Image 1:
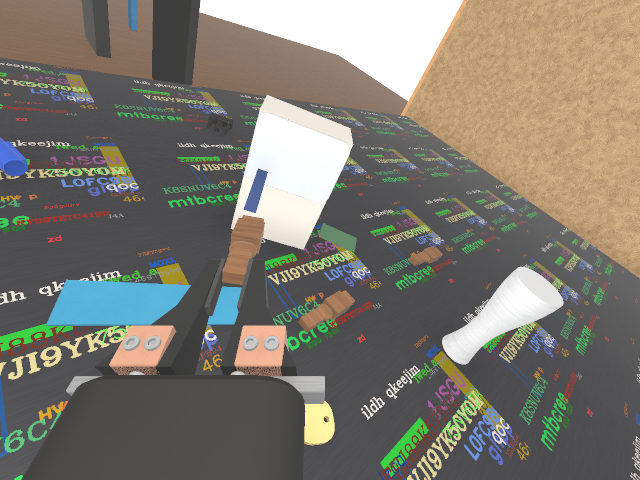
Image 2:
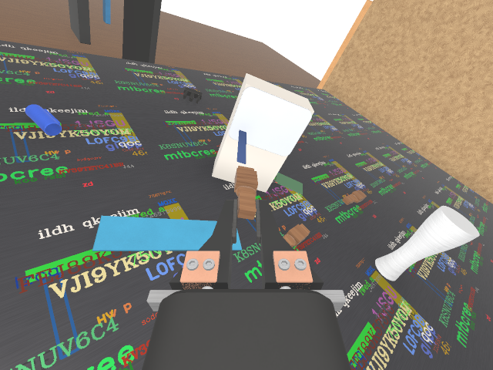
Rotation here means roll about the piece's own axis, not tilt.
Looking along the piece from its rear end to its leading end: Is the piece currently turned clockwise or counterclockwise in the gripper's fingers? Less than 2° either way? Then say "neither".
clockwise

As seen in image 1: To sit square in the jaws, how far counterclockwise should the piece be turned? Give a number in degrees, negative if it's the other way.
12

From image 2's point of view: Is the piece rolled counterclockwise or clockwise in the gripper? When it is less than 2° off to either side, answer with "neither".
clockwise
